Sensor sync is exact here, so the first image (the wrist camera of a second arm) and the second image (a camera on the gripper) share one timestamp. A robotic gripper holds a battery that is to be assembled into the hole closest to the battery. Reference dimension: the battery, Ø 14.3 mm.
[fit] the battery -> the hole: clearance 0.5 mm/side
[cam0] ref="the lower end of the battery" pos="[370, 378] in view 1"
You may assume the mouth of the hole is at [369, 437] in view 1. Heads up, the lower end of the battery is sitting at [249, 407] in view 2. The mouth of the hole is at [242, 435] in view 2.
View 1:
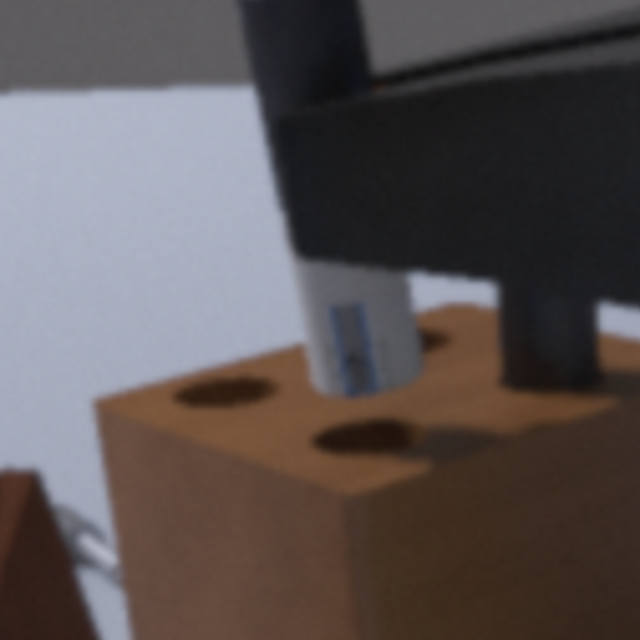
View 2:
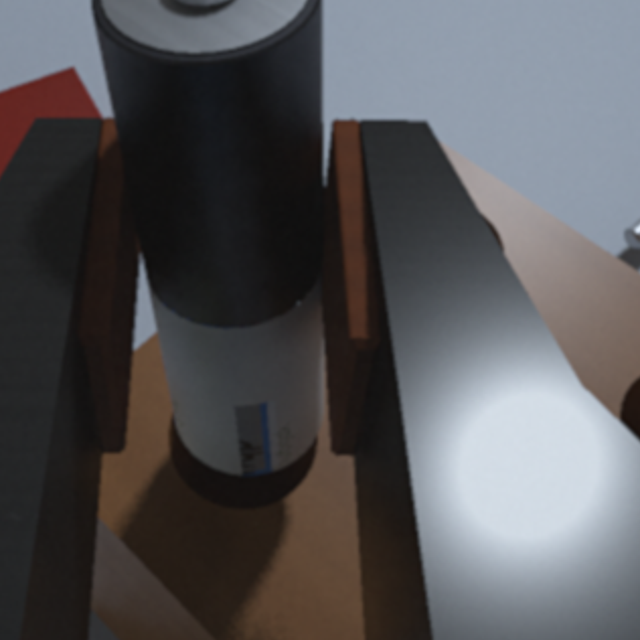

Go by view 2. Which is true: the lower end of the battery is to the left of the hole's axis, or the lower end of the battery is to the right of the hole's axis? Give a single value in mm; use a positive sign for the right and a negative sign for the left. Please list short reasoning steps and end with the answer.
Leading end at [249, 407], hole at [242, 435]
Gap along the axis ≈ 7.9 mm
Pushed straight in, it lands at [247, 442]
Its miss has a component of 5.0 px to the right
Scale that way ≈ 9.84 px/mm
Offset = 5.0 / 9.84 = 0.5 mm
So: 0.5

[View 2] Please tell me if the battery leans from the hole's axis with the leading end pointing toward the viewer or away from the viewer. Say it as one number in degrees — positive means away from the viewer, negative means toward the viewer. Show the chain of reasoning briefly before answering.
If it were straight, the battery would be seen about 26° from end-on
It's seen about 30° from end-on
Its top leans 30 - 26 = 4° away from the viewer, so its leading end points toward the viewer
So: -4

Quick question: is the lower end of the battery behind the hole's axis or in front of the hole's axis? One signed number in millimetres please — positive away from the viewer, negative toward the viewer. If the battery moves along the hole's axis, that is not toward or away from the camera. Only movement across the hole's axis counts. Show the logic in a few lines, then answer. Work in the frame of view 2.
View 2: leading end at [249, 407], hole at [242, 435]
View 1: leading end at [370, 378], hole at [369, 437]
Let g be the gap along the axis, d the offset away from view 2's camera, and s the offset to the right in view 2
s ≈ 0.5 mm
In view 2 it looks 2.7 mm out along the axis: 0.42 g + 0.91 d = 2.7
In view 1 it looks 7.6 mm out along the axis: 0.95 g + 0.06 d + 0.31 s = 7.6
Solving: g = 7.9 mm, d = -0.7 mm
So: -0.7

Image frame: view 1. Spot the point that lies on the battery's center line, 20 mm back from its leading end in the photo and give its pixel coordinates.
[341, 228]

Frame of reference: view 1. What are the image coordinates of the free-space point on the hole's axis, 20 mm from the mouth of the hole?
[355, 287]

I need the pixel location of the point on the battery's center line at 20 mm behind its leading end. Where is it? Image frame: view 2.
[236, 280]

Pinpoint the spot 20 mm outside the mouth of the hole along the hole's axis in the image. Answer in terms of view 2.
[246, 336]

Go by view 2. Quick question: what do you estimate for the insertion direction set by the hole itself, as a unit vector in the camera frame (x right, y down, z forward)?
[0.00, 0.64, 0.77]

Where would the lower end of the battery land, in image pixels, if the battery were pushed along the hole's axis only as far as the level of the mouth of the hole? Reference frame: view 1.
[375, 435]
